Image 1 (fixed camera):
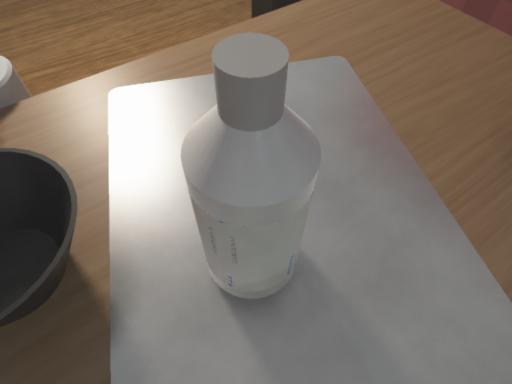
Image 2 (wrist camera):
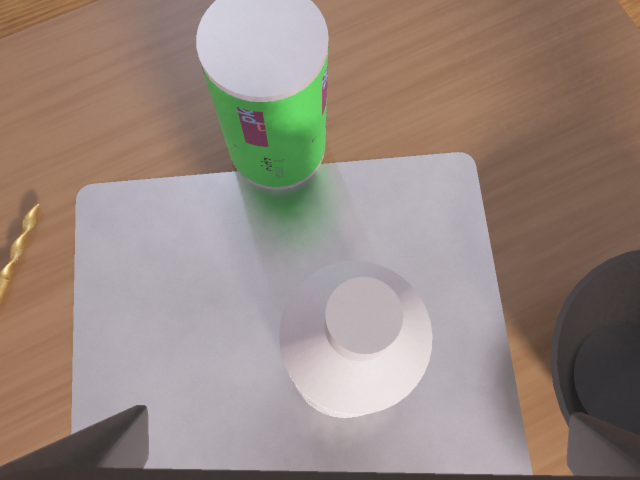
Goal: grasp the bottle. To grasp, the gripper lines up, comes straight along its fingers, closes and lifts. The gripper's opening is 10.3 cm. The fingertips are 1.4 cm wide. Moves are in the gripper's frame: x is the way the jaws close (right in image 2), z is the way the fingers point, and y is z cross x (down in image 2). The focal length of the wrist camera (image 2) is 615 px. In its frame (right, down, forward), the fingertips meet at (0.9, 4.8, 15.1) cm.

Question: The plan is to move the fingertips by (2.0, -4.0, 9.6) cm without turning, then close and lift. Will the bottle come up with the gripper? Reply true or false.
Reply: false
